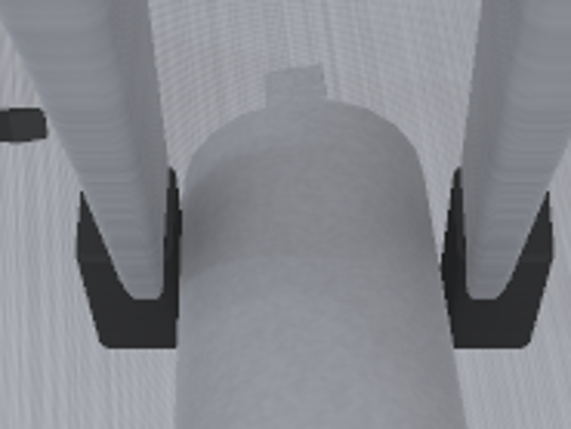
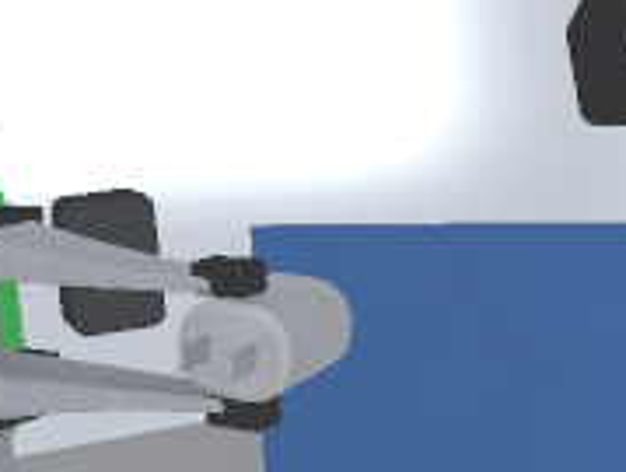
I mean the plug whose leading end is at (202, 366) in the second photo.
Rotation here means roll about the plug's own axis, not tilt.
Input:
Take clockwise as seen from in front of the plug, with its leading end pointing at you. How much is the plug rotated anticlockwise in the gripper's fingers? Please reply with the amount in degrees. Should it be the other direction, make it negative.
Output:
-9
